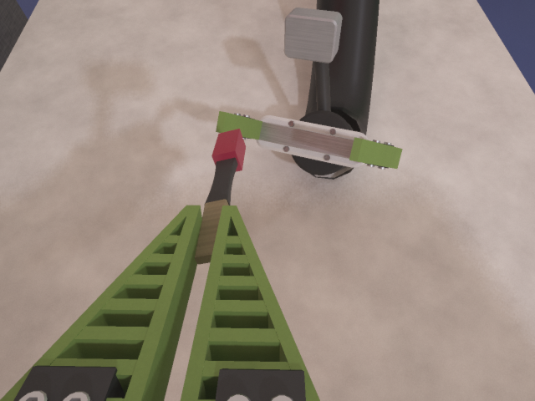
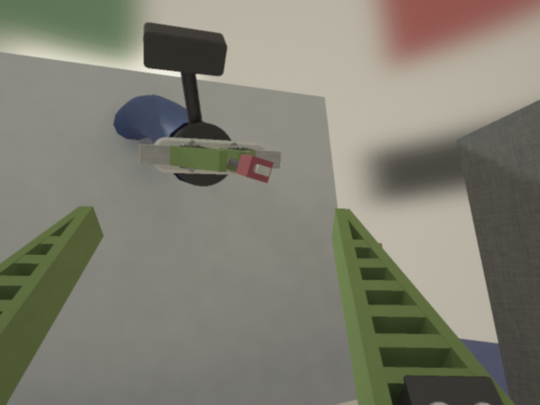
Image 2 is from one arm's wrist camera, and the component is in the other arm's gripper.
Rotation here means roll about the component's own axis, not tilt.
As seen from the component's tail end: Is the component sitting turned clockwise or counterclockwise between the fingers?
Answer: Counterclockwise
